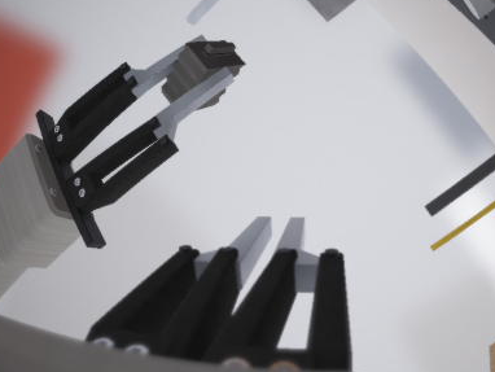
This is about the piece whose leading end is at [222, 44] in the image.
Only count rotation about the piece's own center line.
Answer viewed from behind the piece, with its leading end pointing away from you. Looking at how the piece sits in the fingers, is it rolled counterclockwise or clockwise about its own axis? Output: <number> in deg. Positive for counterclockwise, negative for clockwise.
-9
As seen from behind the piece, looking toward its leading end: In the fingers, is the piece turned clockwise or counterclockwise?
clockwise
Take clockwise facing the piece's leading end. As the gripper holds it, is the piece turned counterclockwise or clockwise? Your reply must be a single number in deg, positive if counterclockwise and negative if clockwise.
+9
